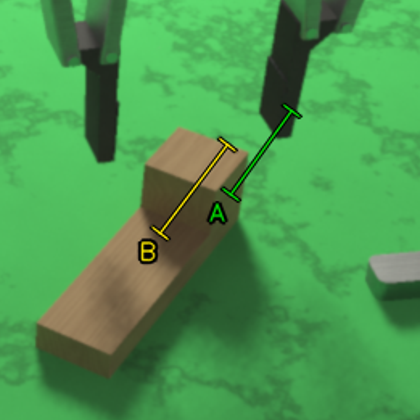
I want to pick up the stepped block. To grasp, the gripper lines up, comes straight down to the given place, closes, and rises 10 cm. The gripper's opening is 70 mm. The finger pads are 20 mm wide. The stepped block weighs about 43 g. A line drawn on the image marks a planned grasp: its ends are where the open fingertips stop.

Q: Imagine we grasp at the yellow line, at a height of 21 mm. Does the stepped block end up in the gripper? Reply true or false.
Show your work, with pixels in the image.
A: Open fingertips: (160, 233) and (227, 144)
Way in: clear.
The fingers overlap it by 14 mm from their tips.
Width at the pads: 31 mm
Once gripped, the pads press on it head-on.
Weight: about 43 g
Center of mass: (160, 238), 29 mm horizontally from the middle of where it's gripped
The pads can hold that.
Answer: true
